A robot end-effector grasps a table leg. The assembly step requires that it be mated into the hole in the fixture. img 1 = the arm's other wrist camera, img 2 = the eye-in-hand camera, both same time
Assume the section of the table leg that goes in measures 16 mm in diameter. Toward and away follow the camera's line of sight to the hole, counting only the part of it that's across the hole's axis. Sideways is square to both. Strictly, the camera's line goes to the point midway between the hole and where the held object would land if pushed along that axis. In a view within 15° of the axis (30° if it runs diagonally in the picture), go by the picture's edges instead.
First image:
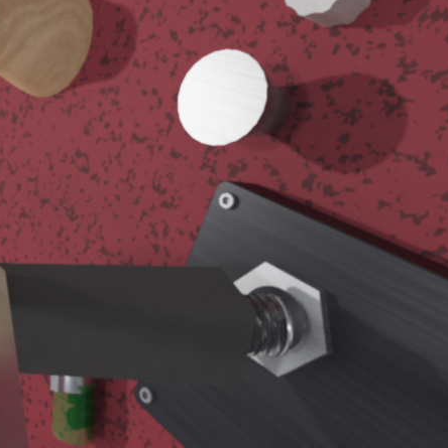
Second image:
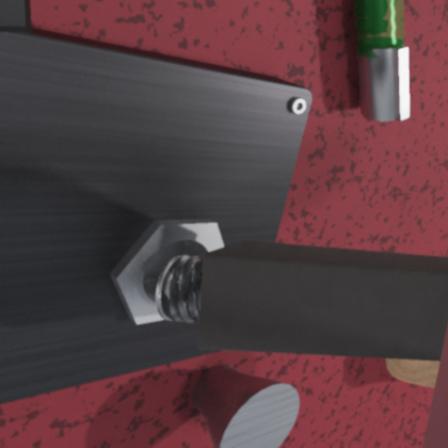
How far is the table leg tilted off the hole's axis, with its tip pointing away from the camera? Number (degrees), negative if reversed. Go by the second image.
-17

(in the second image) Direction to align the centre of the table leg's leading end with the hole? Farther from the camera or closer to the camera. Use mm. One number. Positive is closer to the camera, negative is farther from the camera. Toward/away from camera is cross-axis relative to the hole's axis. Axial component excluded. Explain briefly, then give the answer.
The second image: tip at (173, 287), hole at (178, 271)
The first image: tip at (276, 325), hole at (271, 318)
Let g be the gap along the axis, d the offset away from the second image's camera, and s the offset downward in the second image
s ≈ 3.4 mm
In the second image it looks 1.6 mm out along the axis: 0.64 g + 0.77 d - 0.01 s = 1.6
In the first image it looks 1.9 mm across the axis (down is positive): -0.98 d - 0.21 s = 1.9
Solving: g = 5.8 mm, d = -2.7 mm
Answer: -2.7

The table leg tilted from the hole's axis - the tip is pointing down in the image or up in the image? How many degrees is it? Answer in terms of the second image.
Down, 28 degrees

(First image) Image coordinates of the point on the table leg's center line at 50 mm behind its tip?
(82, 318)

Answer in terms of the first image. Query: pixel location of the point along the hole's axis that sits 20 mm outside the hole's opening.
(229, 323)

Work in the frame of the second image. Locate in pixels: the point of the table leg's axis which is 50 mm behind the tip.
(376, 301)

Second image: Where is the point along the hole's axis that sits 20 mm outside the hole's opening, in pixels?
(223, 304)

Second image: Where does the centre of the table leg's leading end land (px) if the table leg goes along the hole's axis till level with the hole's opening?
(160, 278)

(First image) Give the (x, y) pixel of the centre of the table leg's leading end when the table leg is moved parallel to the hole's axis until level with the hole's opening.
(287, 323)
